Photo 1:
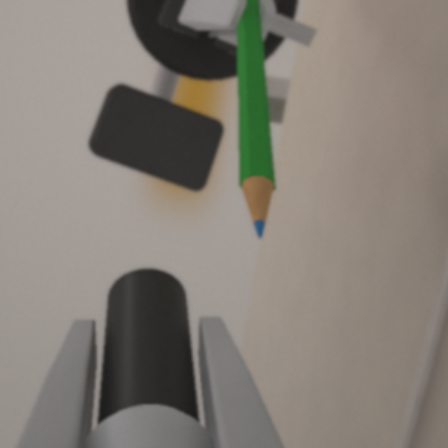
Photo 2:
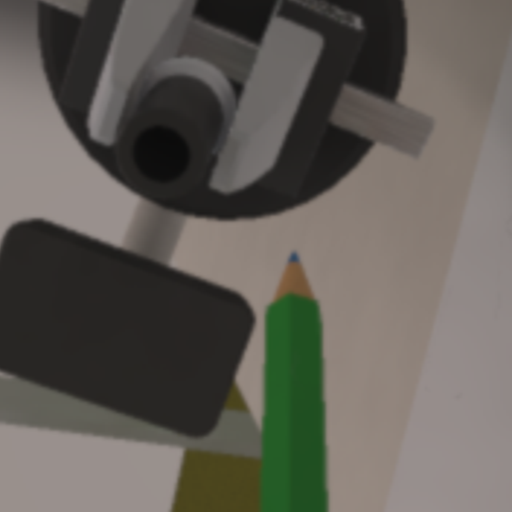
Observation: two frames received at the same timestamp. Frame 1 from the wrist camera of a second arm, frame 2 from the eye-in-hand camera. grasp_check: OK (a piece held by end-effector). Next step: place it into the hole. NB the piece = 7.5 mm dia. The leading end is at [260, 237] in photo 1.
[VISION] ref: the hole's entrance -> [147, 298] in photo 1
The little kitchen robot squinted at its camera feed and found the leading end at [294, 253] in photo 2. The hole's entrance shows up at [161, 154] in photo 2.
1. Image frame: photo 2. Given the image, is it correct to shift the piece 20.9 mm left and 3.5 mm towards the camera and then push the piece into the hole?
Not yet. Tilt the piece's rear end 7° left and 16° towards the camera, pivoting on its leading end. Then make that move, and guide it straight in.
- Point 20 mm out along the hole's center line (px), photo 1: [146, 222]
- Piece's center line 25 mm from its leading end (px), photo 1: [255, 143]
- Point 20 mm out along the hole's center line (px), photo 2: [136, 198]
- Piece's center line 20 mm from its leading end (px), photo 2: [294, 358]
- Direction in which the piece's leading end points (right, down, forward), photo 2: [-0.01, -0.70, 0.72]
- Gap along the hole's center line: 12.6 mm
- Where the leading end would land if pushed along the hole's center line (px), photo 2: [297, 222]
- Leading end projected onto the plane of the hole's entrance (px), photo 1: [276, 287]
